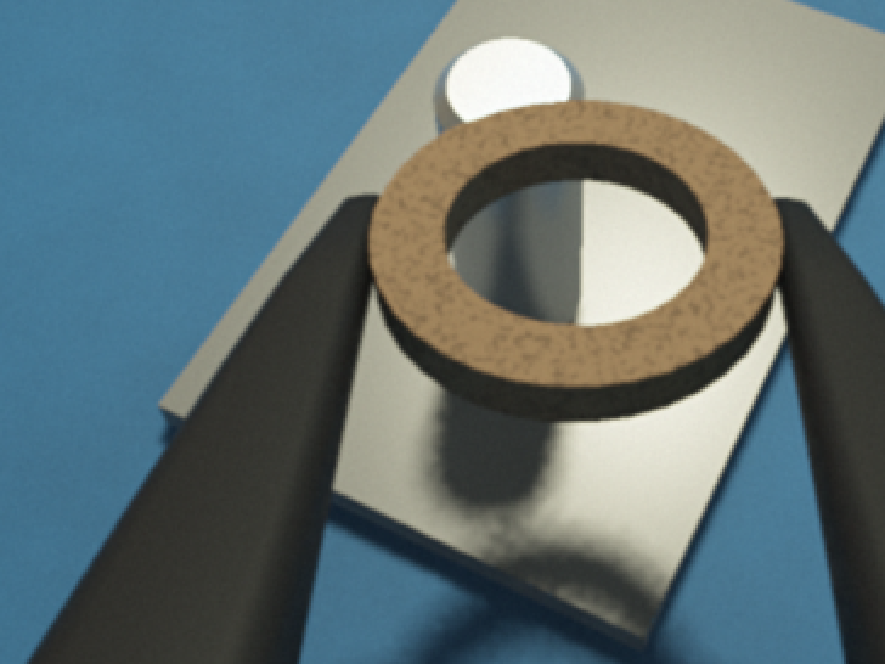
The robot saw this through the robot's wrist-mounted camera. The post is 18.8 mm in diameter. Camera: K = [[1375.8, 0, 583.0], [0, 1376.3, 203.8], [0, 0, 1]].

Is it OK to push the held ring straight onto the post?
No. Swing the held ring's rear end 12° to the near side, pivoting on its bottom. Move the held ring 7.1 mm left and 29.5 mm to the far side. Then push it straight on.
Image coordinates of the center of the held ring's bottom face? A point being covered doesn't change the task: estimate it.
[576, 266]
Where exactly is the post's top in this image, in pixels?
[508, 85]
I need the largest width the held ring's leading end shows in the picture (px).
401 px
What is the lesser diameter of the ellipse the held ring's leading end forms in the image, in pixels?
285 px
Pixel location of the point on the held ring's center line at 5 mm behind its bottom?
[576, 233]
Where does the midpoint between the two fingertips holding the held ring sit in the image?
[576, 214]
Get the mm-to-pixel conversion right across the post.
8.2
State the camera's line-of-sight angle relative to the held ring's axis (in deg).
45°
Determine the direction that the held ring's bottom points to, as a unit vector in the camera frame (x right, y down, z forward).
[0.00, 0.74, 0.68]
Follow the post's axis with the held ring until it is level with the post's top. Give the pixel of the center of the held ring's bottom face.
[575, 289]
